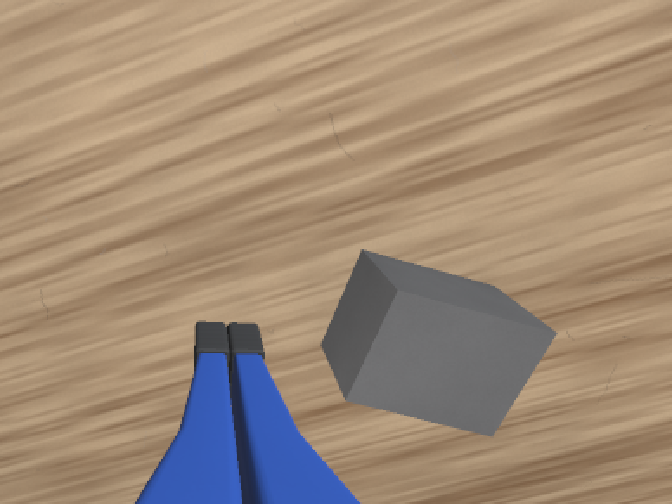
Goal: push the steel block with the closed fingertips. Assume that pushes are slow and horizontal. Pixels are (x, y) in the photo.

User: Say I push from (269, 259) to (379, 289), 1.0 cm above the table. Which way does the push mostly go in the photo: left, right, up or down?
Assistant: right

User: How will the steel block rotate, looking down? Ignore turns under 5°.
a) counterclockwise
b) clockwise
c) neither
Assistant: b
